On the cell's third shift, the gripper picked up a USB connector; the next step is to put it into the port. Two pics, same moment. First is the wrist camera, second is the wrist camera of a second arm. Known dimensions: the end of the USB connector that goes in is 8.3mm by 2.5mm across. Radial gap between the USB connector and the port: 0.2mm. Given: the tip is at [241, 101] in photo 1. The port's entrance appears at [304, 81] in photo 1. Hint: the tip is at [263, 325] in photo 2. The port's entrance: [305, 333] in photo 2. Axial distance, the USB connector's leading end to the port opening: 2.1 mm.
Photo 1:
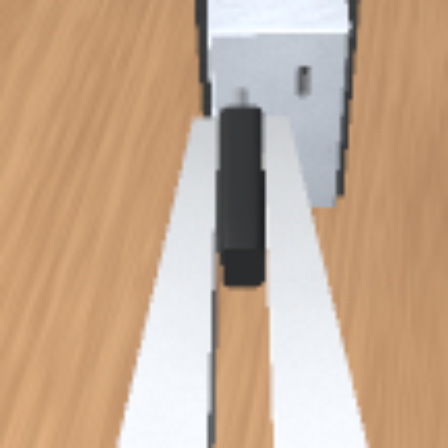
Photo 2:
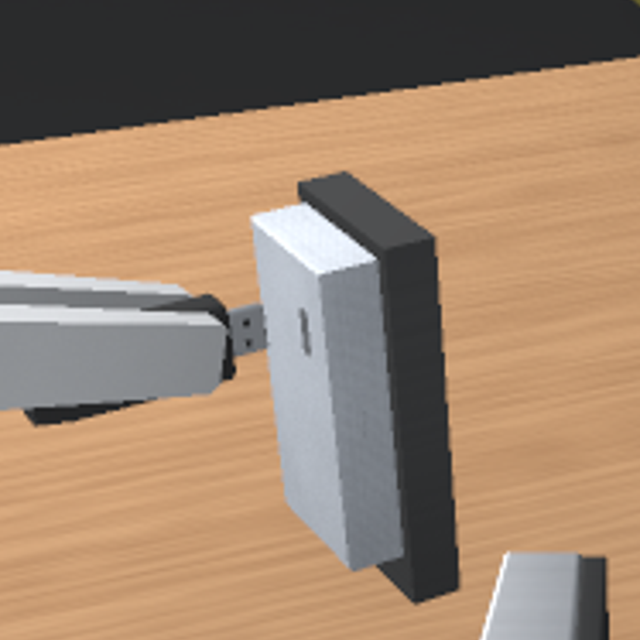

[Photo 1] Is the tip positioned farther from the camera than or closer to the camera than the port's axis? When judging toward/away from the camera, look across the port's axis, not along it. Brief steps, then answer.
Photo 1: tip at [241, 101], port at [304, 81]
Photo 2: tip at [263, 325], port at [305, 333]
Let g be the gap along the axis, d the offset away from photo 1's camera, and s the offset to the right in photo 1
s ≈ -12.6 mm
In photo 1 it looks 3.1 mm out along the axis: 0.71 g + 0.71 d + 0.03 s = 3.1
In photo 2 it looks -2.9 mm across the axis (down is positive): 0.9 d + 0.43 s = -2.9
Solving: g = 2.1 mm, d = 2.8 mm
Final answer: Farther
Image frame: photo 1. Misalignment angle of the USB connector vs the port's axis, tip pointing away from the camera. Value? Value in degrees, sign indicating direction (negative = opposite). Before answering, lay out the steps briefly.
If it were straight, the USB connector would be seen about 46° from end-on
It's seen about 46° from end-on
Its rear end leans 46 - 46 = 0°
Final answer: 0
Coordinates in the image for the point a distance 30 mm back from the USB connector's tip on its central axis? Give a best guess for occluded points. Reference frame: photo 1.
[242, 222]
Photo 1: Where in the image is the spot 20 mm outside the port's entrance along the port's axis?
[309, 158]
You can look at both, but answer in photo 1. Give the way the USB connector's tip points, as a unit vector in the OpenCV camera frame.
[-0.02, -0.75, 0.66]
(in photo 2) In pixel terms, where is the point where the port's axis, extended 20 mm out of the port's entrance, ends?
[186, 364]
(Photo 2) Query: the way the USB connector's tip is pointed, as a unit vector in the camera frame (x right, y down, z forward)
[0.84, -0.30, 0.45]
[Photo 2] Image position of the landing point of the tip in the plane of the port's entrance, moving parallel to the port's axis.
[275, 322]
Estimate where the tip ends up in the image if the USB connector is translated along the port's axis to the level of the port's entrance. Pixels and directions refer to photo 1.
[240, 94]
